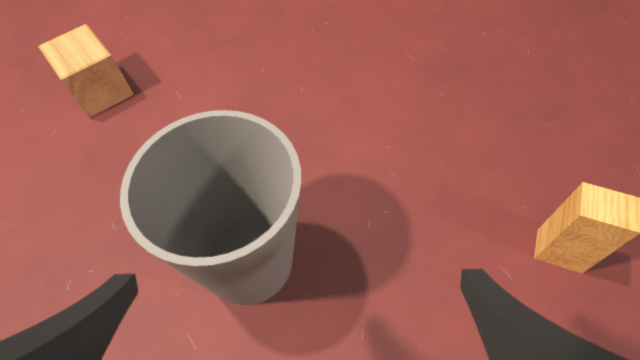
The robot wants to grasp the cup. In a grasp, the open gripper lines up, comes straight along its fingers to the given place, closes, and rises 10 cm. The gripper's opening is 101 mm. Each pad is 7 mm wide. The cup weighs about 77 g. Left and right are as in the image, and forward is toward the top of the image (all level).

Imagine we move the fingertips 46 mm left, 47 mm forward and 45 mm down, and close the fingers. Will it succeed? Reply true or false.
true
